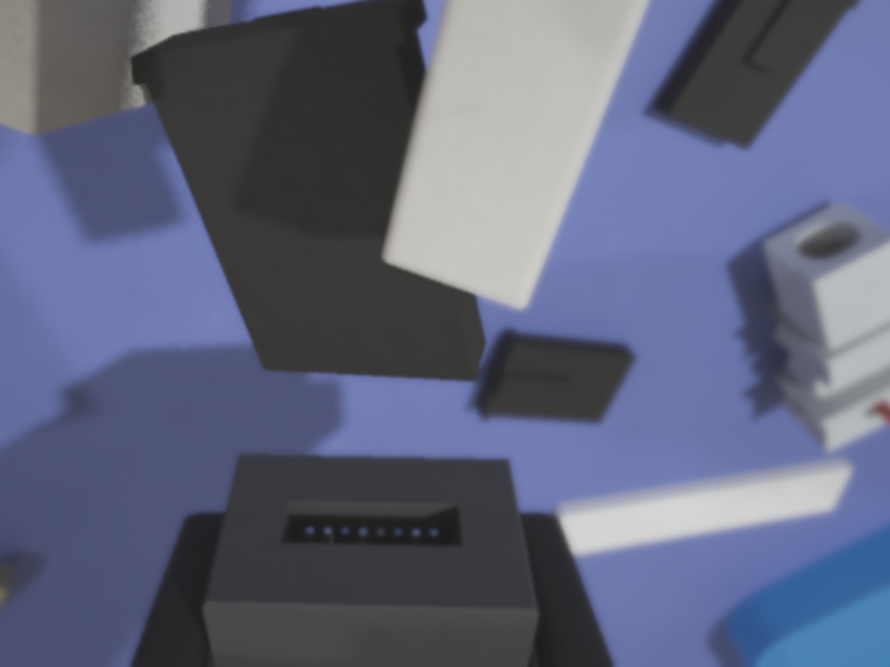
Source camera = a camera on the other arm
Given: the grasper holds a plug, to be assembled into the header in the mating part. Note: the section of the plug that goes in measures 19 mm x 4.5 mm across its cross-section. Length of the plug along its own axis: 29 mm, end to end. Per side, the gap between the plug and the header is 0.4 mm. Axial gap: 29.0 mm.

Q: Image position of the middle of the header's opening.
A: (372, 523)

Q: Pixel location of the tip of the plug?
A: (372, 360)

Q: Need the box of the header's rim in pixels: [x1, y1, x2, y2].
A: [280, 500, 462, 546]

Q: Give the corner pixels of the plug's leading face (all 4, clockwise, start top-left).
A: (286, 339), (487, 346), (475, 385), (264, 373)

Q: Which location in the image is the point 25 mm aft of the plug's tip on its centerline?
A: (283, 81)

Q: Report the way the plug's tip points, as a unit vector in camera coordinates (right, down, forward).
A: [0.24, 0.86, 0.44]

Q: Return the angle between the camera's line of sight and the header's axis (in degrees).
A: 35°

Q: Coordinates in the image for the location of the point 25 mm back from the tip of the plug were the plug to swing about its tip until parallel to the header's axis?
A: (372, 76)

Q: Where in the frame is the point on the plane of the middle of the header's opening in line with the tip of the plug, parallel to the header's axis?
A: (371, 567)

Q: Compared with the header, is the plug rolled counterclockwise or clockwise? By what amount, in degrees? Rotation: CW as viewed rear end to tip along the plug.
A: Clockwise, 18°

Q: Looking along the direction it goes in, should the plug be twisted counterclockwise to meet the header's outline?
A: Yes.

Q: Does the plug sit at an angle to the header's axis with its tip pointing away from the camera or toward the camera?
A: Toward

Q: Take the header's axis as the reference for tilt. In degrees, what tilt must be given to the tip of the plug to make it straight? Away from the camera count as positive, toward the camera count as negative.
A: +3°

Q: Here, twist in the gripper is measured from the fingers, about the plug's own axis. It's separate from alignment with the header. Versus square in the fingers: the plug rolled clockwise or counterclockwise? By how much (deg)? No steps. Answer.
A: Counterclockwise, 3°

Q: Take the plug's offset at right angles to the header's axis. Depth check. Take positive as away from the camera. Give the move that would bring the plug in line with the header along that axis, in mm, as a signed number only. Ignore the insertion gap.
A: +5.2

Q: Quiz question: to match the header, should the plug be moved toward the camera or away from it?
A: Away from it

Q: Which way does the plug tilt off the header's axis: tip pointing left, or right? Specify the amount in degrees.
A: Right, 14°
